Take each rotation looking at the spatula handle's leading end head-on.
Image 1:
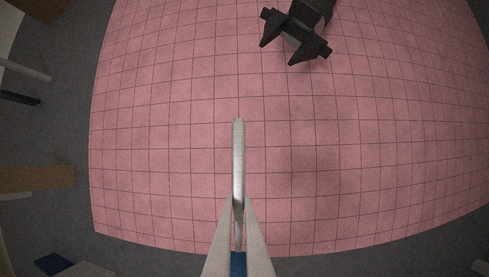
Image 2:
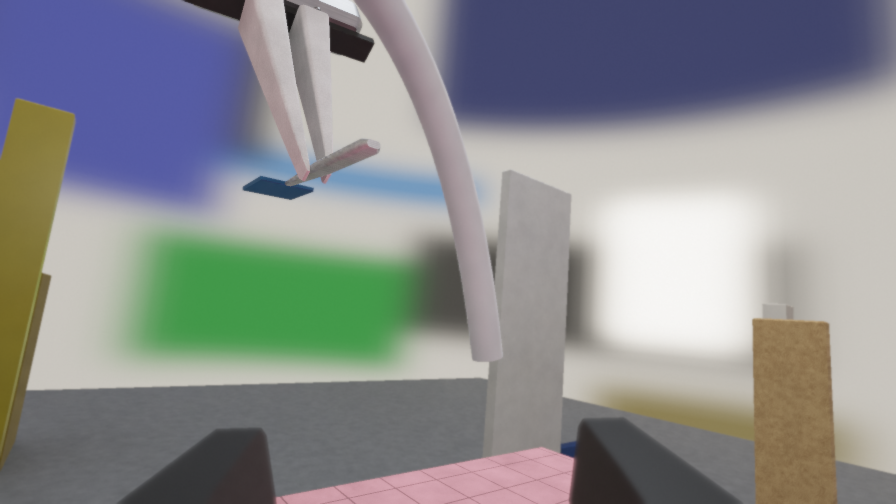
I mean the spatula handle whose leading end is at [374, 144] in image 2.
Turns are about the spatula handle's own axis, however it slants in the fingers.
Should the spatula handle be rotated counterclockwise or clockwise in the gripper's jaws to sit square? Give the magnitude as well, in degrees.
counterclockwise, 5.1°
